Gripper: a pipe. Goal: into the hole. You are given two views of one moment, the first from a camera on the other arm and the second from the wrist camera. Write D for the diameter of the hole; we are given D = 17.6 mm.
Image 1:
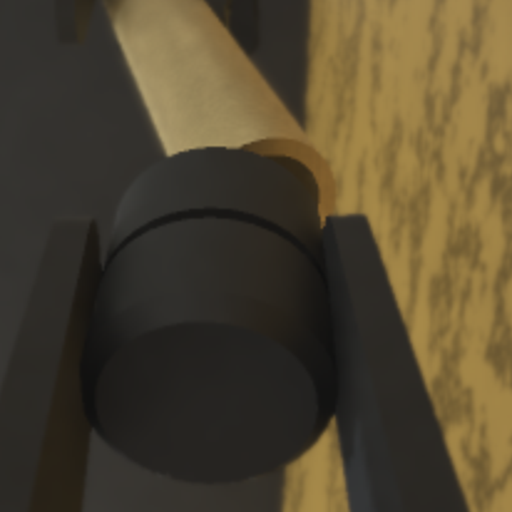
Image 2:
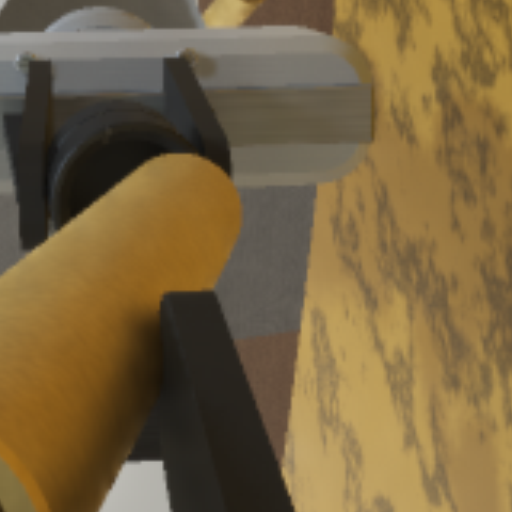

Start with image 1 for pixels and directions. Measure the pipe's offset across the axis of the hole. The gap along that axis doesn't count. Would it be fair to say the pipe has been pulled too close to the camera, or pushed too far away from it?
pulled

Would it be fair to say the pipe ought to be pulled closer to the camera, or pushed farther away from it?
pushed

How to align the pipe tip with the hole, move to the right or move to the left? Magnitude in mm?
Left, 5 mm

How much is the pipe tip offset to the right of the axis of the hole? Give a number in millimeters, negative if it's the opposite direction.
5

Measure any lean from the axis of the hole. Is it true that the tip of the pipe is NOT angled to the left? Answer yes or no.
yes

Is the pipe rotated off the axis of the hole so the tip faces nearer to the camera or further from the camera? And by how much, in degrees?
Nearer, 3 deg

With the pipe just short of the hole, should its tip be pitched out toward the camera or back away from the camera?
Back away from the camera
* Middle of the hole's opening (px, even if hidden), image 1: (218, 236)
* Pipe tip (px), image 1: (268, 203)
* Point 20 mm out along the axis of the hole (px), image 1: (224, 154)
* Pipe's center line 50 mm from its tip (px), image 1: (184, 61)
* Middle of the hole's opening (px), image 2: (133, 203)
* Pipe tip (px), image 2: (179, 215)
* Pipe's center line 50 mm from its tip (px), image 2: (111, 299)
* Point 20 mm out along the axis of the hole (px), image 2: (149, 234)
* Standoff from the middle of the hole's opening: 7 mm
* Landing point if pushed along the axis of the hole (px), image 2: (173, 205)
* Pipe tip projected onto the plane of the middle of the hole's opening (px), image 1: (268, 233)

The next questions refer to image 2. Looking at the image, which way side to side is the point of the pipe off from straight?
Right

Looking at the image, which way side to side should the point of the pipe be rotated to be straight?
Left

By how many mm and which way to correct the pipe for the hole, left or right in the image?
5 mm left

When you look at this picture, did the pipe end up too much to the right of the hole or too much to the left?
right
